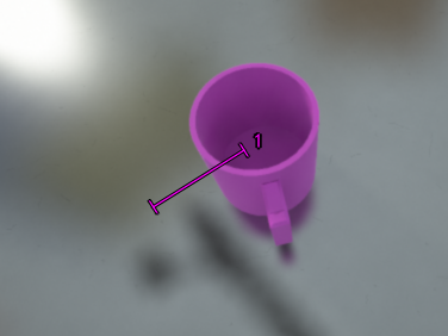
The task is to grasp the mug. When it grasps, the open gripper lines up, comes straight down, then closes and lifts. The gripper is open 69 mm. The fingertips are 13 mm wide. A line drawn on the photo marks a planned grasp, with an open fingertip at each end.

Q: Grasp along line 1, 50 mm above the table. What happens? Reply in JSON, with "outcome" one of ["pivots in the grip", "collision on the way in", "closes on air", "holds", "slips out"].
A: {"outcome": "holds"}
